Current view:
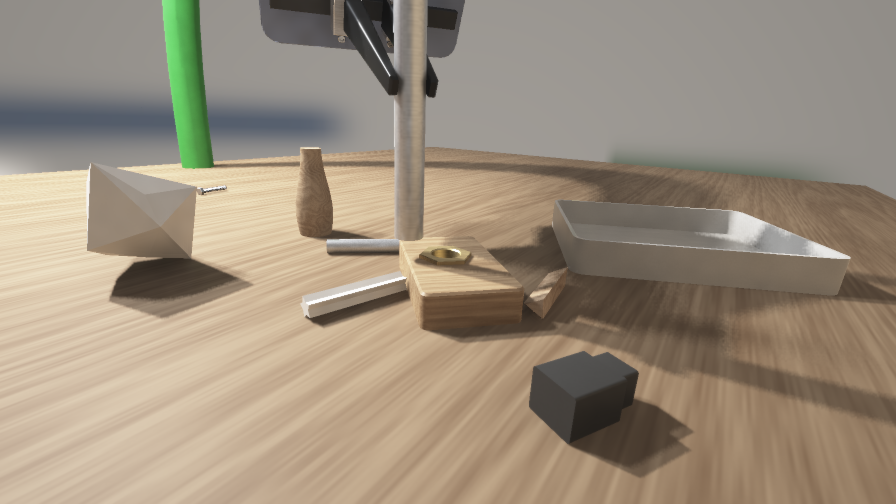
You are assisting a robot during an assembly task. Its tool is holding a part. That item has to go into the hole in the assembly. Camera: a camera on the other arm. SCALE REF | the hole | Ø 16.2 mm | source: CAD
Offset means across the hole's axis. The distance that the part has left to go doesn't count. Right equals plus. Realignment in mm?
21 mm

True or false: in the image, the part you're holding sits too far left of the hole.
True
